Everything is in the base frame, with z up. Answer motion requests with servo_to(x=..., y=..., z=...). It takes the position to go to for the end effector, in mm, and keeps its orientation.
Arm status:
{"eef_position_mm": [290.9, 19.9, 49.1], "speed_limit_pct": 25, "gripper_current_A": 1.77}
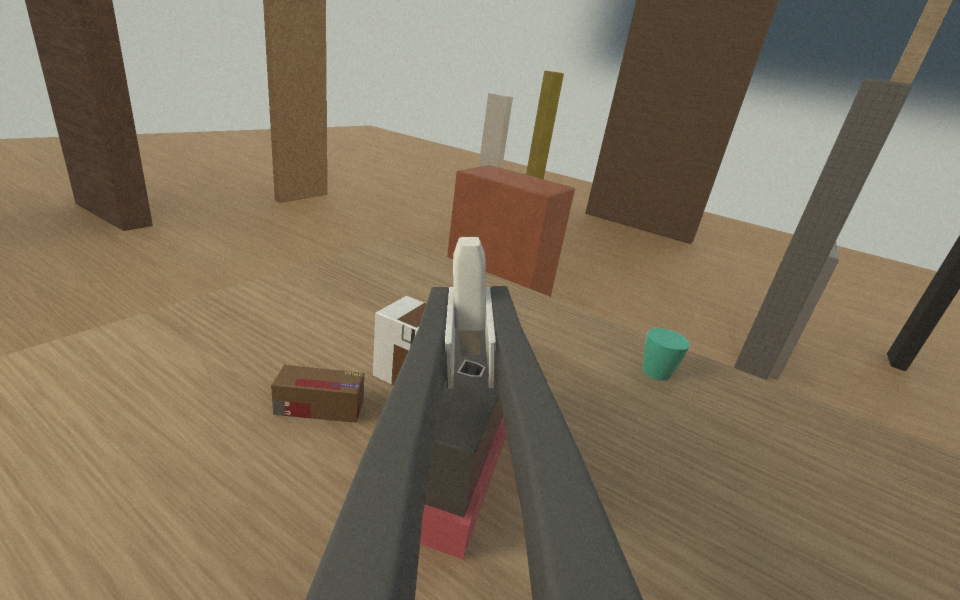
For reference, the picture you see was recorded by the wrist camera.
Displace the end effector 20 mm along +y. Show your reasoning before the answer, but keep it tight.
Now at [290.9, 19.9, 49.1]
Move by [0.0, 20.0, 0.0]
x: 290.9 + 0.0 = 290.9
y: 19.9 + 20.0 = 39.9
z: 49.1 + 0.0 = 49.1
Answer: servo_to(x=290.9, y=39.9, z=49.1)
